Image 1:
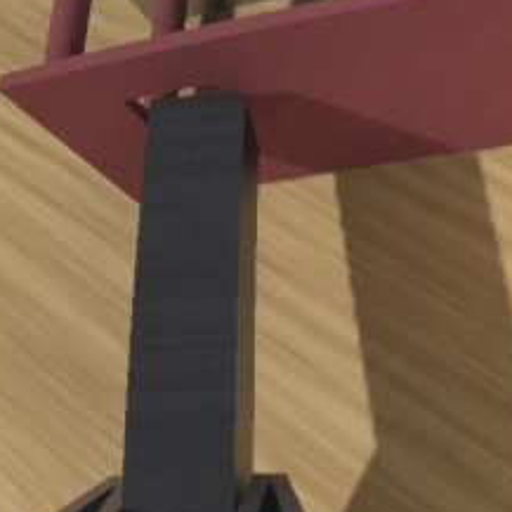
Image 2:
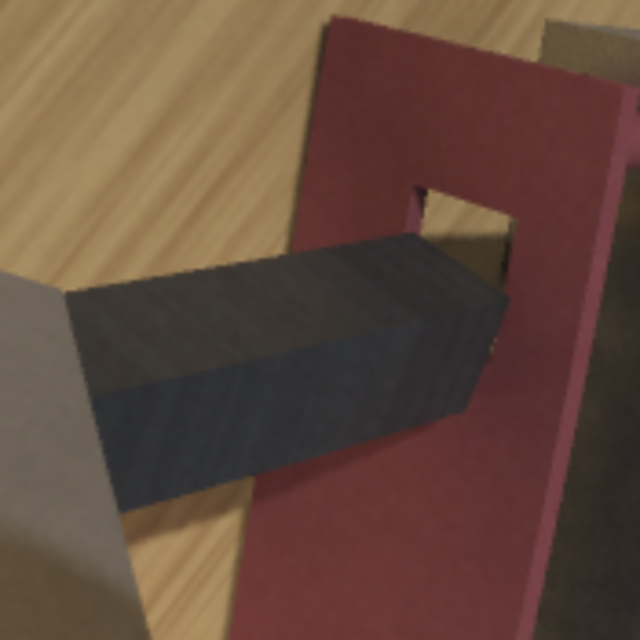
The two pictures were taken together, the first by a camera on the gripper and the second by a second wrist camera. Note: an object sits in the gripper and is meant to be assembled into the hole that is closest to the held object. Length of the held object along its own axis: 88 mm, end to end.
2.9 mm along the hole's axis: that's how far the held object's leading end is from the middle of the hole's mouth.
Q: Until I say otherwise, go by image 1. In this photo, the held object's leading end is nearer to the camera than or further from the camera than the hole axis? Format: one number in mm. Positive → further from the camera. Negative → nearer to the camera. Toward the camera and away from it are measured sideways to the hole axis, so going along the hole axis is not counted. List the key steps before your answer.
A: Image 1: tip at (206, 122), hole at (191, 116)
Image 2: tip at (442, 320), hole at (451, 271)
Let g be the gap along the axis, d the offset away from image 1's camera, and s the offset to the right in image 1
s ≈ 1.8 mm
In image 1 it looks 0.6 mm out along the axis: 0.88 g + 0.48 d = 0.6
In image 2 it looks 4.2 mm across the axis (down is positive): -0.72 d + 0.7 s = 4.2
Solving: g = 2.9 mm, d = -4.1 mm
So: -4.1
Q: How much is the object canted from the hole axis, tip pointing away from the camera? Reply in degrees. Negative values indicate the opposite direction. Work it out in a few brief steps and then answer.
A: Tip at (206, 122)
30 mm back along its center line: (194, 344)
If it were straight, that would be at (191, 358)
The difference has a component of 11.6 px nearer to the camera
At about 2.72 px/mm, that's 11.6 / 2.72 = 4.3 mm
Its rear end leans asin(4.3 / 30) = 8° that way, so its tip points further from the camera
So: 8
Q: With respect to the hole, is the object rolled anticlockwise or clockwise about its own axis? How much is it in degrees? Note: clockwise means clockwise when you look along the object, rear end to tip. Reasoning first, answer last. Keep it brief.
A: Across its tip, its midline runs from (160, 125) to (252, 118)
Matched to the hole, that would run from (164, 133) to (248, 111)
So it's rolled about 16° clockwise
So: 16 deg clockwise
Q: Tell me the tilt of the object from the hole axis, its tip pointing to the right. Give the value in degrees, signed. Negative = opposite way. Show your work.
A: Tip at (206, 122)
30 mm back along its center line: (194, 344)
If it were straight, that would be at (191, 358)
The difference has a component of 2.1 px to the right
At about 8.99 px/mm, that's 2.1 / 8.99 = 0.2 mm
Its rear end leans asin(0.2 / 30) = 0° that way
So: 0
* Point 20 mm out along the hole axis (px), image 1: (180, 263)
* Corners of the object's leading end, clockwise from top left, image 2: (416, 231), (514, 297), (468, 410), (374, 341)
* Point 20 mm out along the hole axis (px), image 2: (278, 277)
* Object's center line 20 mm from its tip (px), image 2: (283, 358)
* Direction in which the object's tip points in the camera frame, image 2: [0.65, -0.04, 0.76]
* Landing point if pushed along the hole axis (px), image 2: (465, 319)
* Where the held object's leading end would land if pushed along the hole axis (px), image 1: (207, 101)
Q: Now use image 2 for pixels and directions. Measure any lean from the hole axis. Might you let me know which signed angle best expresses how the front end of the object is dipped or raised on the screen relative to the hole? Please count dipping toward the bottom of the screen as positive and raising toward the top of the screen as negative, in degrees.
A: -6°
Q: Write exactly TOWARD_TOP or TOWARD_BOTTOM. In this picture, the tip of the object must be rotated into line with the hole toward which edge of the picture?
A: TOWARD_BOTTOM
